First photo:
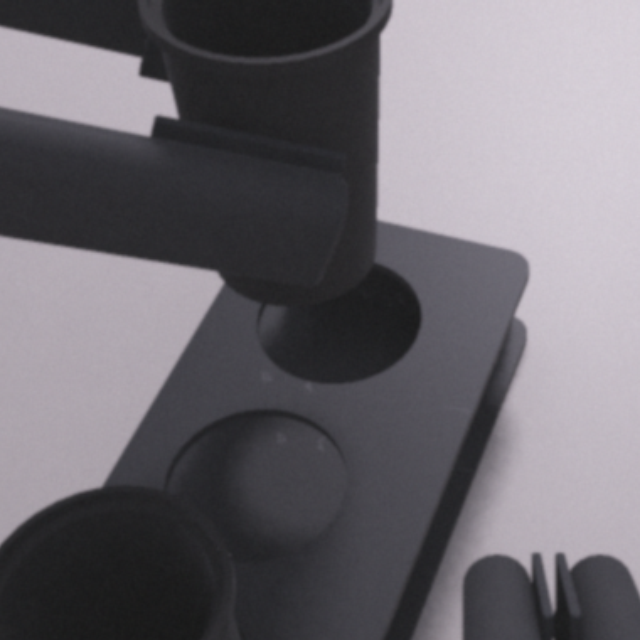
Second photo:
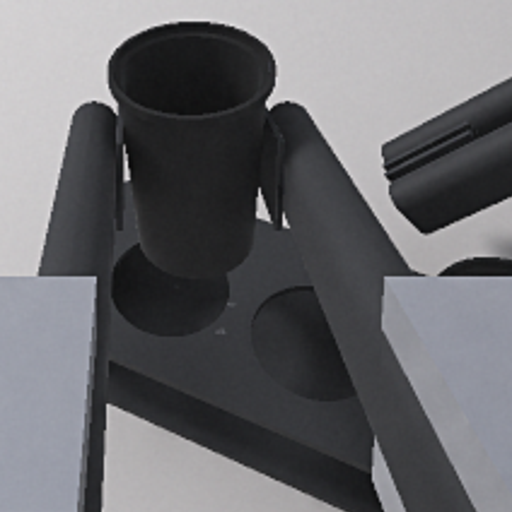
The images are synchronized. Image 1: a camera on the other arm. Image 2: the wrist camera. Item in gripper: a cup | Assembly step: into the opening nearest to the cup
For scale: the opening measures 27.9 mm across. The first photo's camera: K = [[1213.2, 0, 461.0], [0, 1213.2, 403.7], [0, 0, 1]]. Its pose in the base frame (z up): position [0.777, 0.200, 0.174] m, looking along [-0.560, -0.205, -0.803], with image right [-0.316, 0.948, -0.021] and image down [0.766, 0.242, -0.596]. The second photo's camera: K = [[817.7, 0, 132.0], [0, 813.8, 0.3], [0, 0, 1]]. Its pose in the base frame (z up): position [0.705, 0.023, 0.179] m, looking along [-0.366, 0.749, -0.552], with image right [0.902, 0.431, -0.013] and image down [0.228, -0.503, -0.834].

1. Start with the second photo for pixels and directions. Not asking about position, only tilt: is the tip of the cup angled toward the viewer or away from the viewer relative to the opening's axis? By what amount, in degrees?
3 degrees toward

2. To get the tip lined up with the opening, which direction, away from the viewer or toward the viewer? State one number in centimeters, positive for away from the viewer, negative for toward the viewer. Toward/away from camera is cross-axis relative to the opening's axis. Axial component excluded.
+0.42
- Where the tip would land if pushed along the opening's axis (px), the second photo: [193, 300]
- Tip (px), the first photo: [295, 248]
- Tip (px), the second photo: [196, 232]
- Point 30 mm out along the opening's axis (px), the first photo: [318, 186]
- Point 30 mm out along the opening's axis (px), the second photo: [171, 193]
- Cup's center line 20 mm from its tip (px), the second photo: [193, 161]

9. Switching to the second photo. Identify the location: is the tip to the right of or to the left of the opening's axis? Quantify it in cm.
0.55 cm right

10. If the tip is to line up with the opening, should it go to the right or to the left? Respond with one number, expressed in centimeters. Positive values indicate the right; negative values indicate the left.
-0.55

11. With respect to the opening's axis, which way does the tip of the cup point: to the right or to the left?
Right

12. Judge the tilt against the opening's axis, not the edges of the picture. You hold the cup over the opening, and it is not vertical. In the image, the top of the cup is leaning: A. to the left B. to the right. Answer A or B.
A
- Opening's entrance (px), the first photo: [339, 318]
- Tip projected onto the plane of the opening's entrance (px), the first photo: [313, 345]
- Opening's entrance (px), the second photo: [169, 283]
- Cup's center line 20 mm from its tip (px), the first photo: [283, 141]

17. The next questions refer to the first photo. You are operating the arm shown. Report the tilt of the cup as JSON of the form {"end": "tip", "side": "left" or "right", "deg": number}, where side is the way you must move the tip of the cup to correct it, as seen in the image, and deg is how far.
{"end": "tip", "side": "right", "deg": 3}

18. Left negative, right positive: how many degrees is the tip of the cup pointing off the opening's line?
-3°
